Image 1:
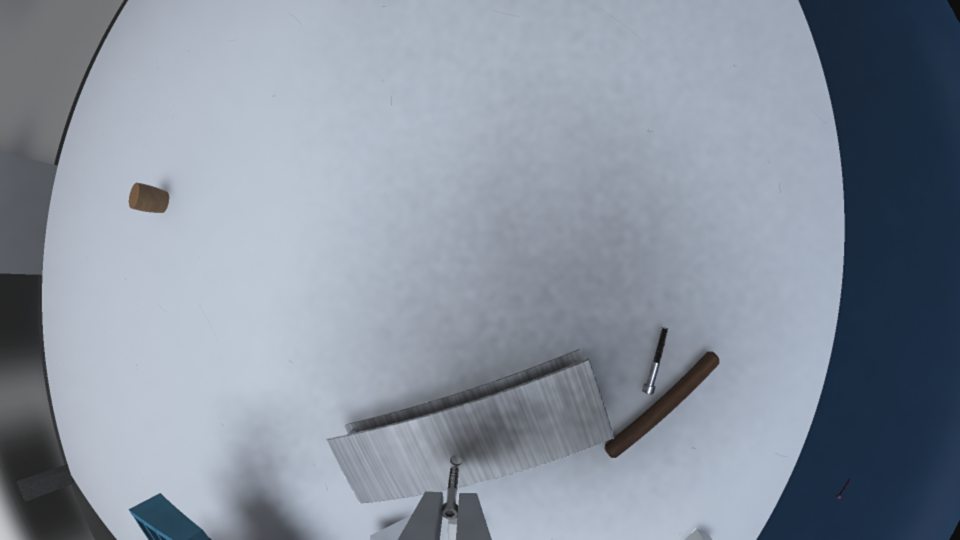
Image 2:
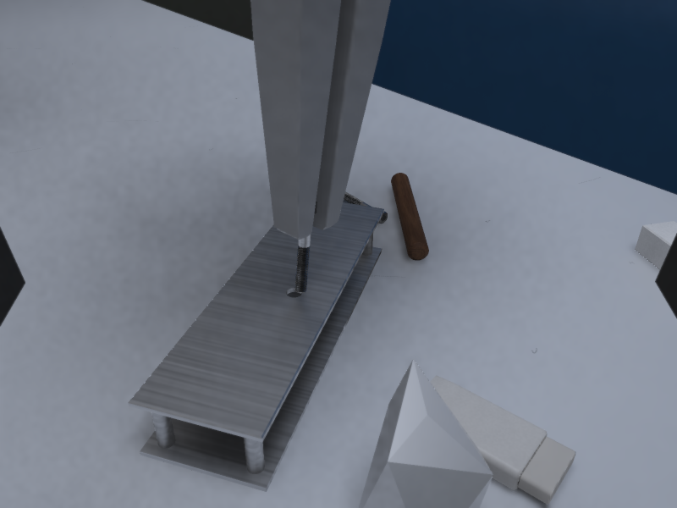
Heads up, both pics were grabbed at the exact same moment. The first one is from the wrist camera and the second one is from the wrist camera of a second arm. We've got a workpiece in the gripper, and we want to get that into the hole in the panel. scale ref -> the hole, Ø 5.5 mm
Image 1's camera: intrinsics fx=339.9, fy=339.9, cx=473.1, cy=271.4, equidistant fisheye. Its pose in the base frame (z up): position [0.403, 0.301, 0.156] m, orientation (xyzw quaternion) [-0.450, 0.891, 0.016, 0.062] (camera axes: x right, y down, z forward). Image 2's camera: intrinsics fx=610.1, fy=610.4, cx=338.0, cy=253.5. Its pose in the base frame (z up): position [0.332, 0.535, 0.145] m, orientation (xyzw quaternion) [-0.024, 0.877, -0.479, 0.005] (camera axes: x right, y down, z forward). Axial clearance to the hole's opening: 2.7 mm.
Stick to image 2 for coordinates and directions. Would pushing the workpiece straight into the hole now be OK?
No. Tilt the workpiece's rear end 5 degrees left and 5 degrees to the near side, pivoting on its leading end. Move the workpiece 2 mm left and 2 mm to the far side. Then guide it straight in.
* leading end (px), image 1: (454, 469)
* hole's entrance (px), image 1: (456, 460)
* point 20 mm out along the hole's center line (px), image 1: (447, 484)
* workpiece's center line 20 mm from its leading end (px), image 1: (451, 495)
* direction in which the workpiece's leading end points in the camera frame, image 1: [0.00, 0.03, 1.00]
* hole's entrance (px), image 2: (294, 292)
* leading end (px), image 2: (300, 290)
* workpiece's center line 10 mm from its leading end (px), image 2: (302, 264)
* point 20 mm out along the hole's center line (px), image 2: (292, 242)
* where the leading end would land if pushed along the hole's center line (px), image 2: (300, 296)
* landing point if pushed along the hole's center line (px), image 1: (455, 466)
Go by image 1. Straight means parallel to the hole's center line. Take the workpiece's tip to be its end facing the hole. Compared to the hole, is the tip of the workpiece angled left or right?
Left.
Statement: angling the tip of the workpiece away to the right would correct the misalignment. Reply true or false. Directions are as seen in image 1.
true
